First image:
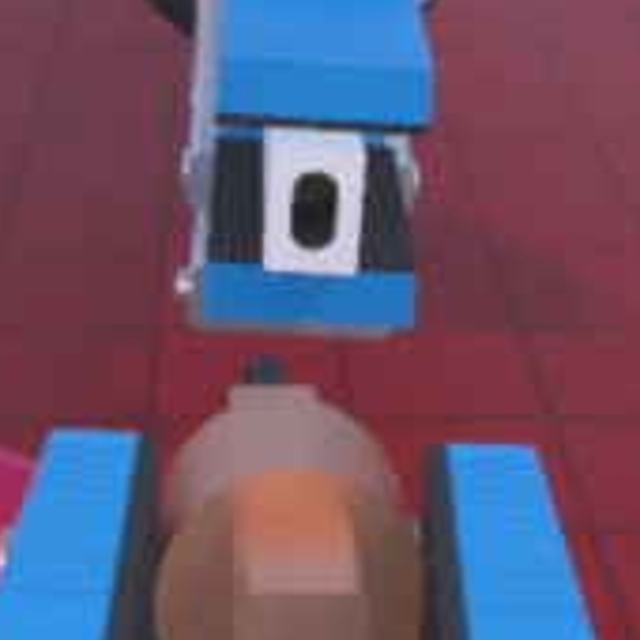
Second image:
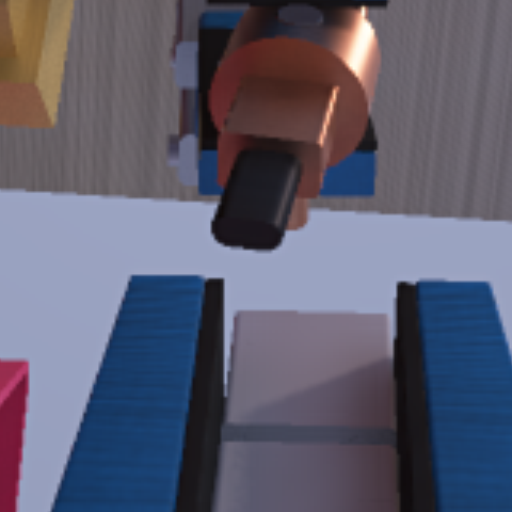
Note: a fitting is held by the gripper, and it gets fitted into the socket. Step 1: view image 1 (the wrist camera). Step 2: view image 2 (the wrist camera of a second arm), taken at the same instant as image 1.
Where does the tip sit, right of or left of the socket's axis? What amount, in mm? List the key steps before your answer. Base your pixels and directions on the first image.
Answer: Tip at [264, 397], socket at [314, 210]
Gap along the axis ≈ 24.4 mm
Pushed straight in, it lands at [263, 275]
Its miss has a component of 53.3 px left
Scale that way ≈ 10.62 px/mm
Offset = 53.3 / 10.62 = 5.0 mm
Final answer: left, 5.0 mm
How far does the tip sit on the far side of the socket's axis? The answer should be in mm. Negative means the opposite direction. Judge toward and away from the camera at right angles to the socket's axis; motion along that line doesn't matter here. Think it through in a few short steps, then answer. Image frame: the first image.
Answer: The first image: tip at [264, 397], socket at [314, 210]
The second image: tip at [246, 234], socket at [312, 359]
Let g be the gap along the axis, d the offset away from the first image's camera, and s the offset to the right in the first image
s ≈ -5.0 mm
In the first image it looks 14.6 mm out along the axis: 0.37 g + 0.93 d + 0.04 s = 14.6
In the second image it looks 10.9 mm out along the axis: 0.6 g + 0.07 d + 0.8 s = 10.9
Solving: g = 24.1 mm, d = 6.3 mm
Final answer: 6.3
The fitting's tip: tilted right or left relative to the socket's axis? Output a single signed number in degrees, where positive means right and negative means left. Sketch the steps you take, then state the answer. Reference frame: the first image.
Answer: Tip at [264, 397]
30 mm back along its center line: [285, 561]
If it were straight, that would be at [265, 615]
The difference has a component of 22.7 px right
At about 15.42 px/mm, that's 22.7 / 15.42 = 1.5 mm
Its back end leans asin(1.5 / 30) = 3° that way, so its tip points left
Final answer: -3
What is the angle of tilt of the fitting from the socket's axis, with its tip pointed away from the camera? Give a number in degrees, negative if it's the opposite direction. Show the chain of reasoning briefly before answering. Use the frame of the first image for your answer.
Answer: Tip at [264, 397]
30 mm back along its center line: [285, 561]
If it were straight, that would be at [265, 615]
The difference has a component of 50.5 px closer to the camera
At about 13.94 px/mm, that's 50.5 / 13.94 = 3.6 mm
Its back end leans asin(3.6 / 30) = 7° that way, so its tip points farther from the camera
Final answer: 7
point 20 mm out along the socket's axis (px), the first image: [321, 300]
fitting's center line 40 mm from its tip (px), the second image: [310, 40]
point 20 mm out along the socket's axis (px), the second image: [317, 220]
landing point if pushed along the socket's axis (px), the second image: [226, 403]
